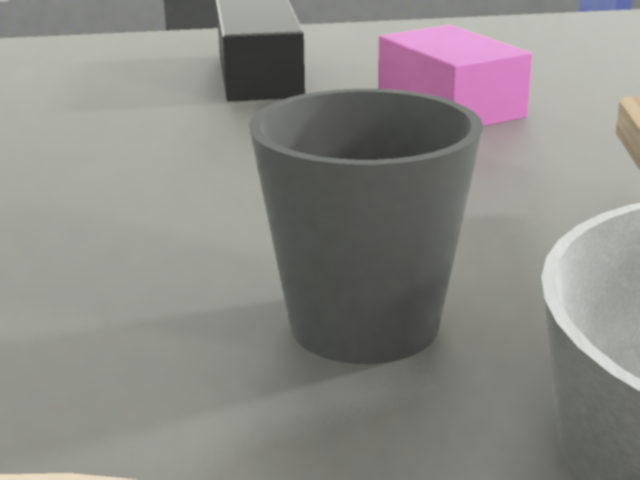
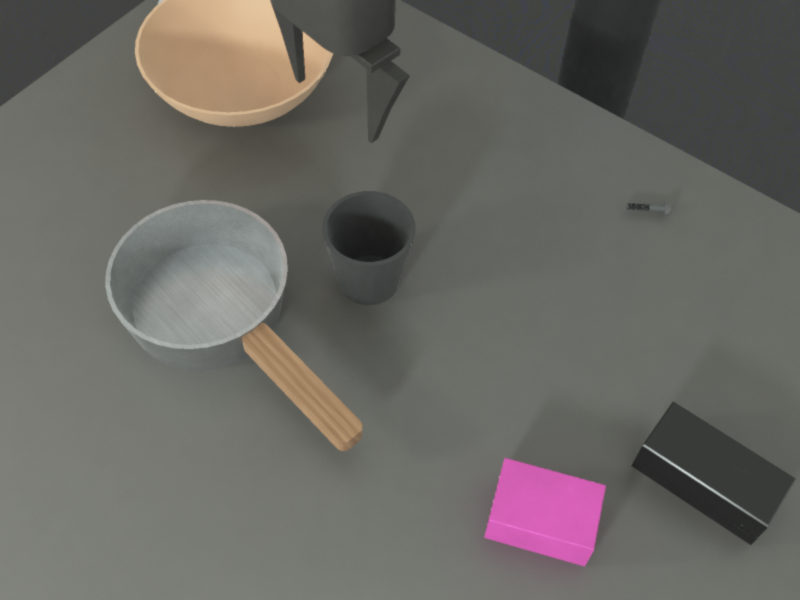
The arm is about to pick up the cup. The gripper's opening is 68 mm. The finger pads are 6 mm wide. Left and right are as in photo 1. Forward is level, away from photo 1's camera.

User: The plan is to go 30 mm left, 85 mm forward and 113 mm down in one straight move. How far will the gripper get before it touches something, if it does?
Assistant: All the way
